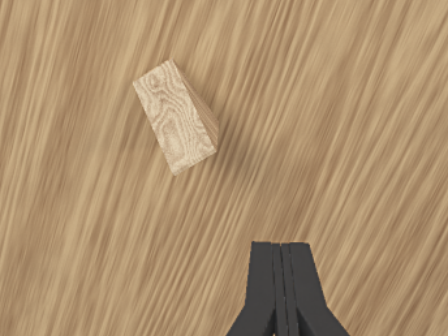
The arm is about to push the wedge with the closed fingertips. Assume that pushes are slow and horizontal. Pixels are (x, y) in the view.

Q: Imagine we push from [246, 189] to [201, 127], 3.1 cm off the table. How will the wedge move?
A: It slides, and turns counterclockwise by about 35° (seen from above).

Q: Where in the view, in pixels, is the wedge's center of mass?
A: [181, 120]

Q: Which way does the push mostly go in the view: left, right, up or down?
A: up
